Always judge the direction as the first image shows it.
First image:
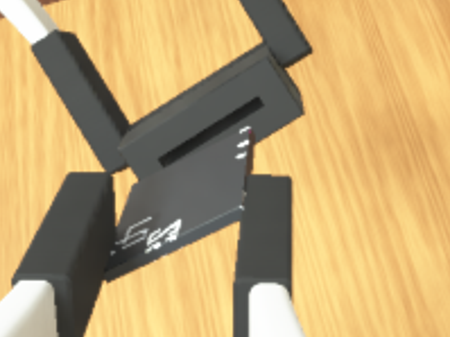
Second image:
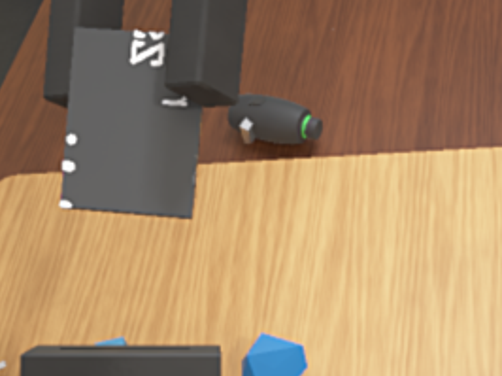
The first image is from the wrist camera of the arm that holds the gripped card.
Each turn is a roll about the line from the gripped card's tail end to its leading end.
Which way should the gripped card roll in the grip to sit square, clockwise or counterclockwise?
clockwise
